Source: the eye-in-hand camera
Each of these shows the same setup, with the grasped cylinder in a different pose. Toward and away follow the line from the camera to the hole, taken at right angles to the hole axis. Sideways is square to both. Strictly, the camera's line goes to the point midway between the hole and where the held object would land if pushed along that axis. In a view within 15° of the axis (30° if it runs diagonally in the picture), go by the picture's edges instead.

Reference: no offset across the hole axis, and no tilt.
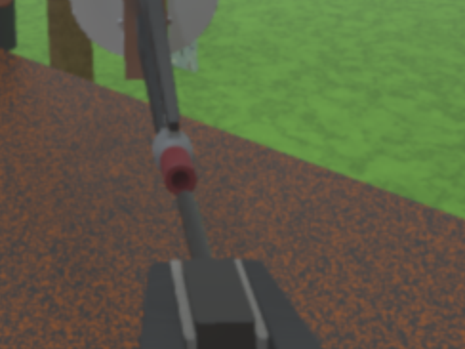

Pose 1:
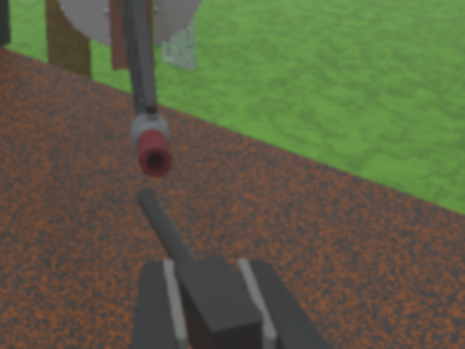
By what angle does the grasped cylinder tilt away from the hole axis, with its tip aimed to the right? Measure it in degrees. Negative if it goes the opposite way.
-14
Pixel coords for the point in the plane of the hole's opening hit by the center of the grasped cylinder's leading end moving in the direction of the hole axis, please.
(143, 177)

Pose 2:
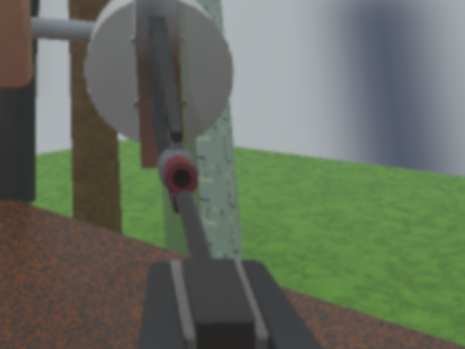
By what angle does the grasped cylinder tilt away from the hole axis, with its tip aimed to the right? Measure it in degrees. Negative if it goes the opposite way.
-3
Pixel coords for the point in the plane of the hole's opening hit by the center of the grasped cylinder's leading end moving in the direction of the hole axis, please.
(182, 192)

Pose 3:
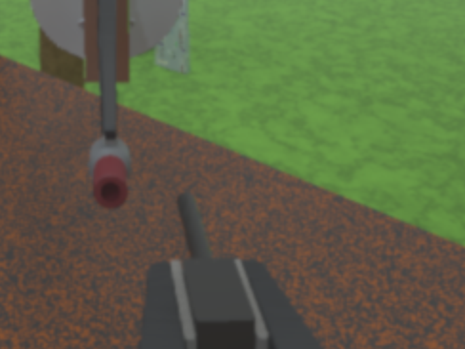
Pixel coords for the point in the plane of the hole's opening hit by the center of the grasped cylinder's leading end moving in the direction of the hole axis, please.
(185, 200)

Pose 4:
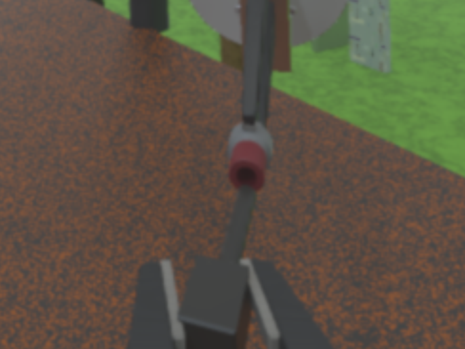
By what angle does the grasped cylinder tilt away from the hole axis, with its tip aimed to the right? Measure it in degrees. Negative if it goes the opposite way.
4
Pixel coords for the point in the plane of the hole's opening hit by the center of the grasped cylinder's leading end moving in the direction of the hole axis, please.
(247, 190)

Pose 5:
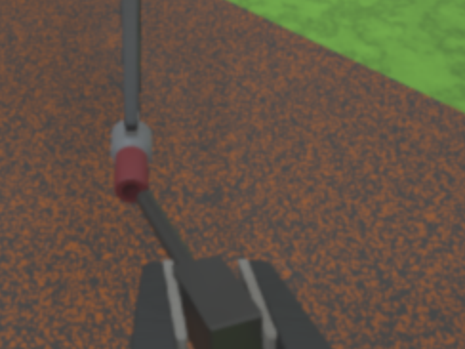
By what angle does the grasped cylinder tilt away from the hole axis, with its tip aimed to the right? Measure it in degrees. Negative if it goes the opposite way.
-18
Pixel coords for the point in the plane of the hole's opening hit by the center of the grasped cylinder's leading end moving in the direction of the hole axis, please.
(144, 187)

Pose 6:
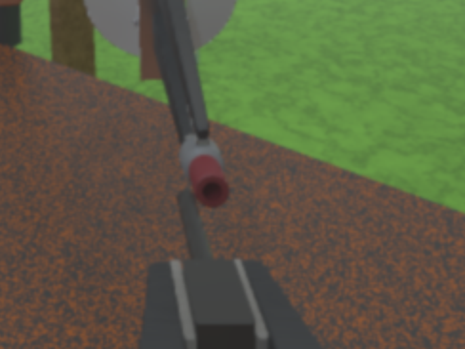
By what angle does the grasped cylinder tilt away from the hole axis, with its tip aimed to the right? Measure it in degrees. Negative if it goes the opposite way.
0
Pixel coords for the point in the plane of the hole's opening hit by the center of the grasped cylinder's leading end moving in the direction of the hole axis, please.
(184, 192)

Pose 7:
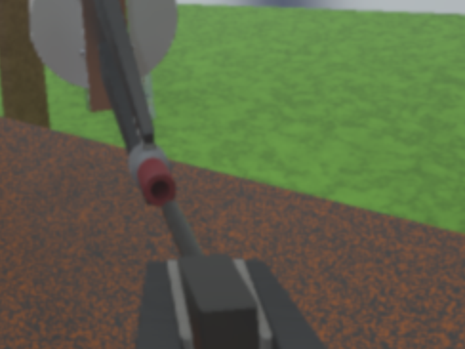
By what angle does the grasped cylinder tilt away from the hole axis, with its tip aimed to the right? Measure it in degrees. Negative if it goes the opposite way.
0
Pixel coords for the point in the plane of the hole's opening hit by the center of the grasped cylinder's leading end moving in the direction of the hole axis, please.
(164, 196)
